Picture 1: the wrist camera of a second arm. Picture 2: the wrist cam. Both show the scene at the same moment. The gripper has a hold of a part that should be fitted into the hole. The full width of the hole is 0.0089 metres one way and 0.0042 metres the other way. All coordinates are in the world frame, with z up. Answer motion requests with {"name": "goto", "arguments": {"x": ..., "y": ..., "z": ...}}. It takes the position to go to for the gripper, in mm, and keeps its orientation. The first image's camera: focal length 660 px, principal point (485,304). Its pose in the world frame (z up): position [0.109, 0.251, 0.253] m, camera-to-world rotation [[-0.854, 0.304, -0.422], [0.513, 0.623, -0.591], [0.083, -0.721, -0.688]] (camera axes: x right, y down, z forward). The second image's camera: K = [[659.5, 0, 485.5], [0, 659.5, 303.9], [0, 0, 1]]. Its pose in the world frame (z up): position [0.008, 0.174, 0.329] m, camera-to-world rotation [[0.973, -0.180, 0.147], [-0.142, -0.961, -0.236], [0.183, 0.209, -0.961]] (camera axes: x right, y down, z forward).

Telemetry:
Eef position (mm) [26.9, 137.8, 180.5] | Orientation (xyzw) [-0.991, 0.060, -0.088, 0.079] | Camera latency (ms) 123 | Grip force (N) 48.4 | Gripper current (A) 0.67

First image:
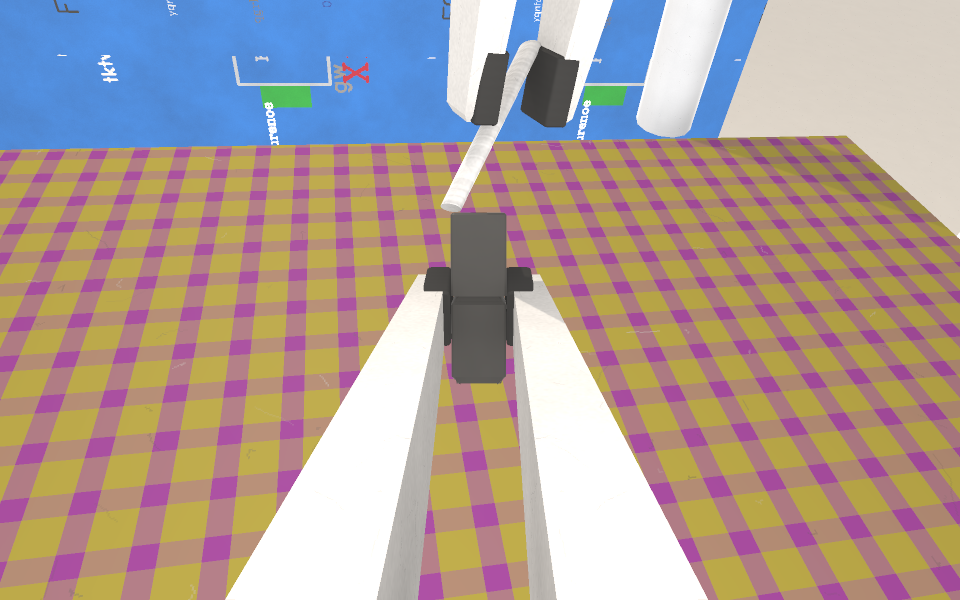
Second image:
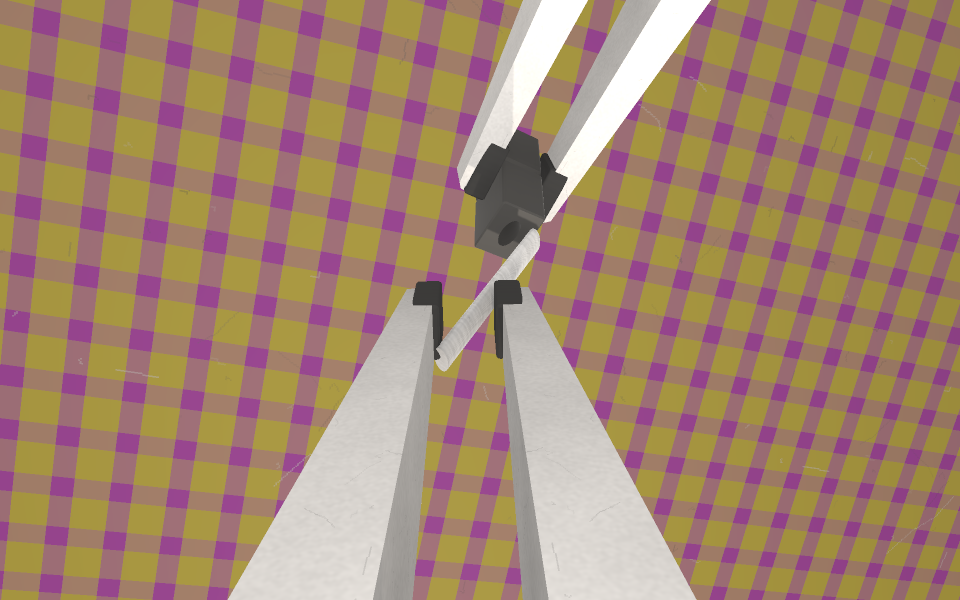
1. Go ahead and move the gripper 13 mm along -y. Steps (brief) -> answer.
Now at [26.9, 137.8, 180.5]
Move by [0.0, -13.0, 0.0]
x: 26.9 + 0.0 = 26.9
y: 137.8 - 13.0 = 124.8
z: 180.5 + 0.0 = 180.5
Answer: {"name": "goto", "arguments": {"x": 26.9, "y": 124.8, "z": 180.5}}
